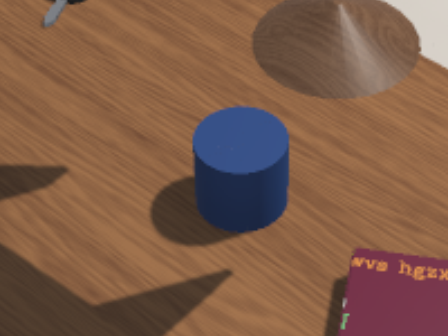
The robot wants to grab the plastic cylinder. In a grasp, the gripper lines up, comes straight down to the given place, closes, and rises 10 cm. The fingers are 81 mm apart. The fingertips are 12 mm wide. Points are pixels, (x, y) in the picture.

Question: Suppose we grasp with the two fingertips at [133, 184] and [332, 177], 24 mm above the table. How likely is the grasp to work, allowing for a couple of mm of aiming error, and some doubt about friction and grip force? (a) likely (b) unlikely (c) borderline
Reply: a
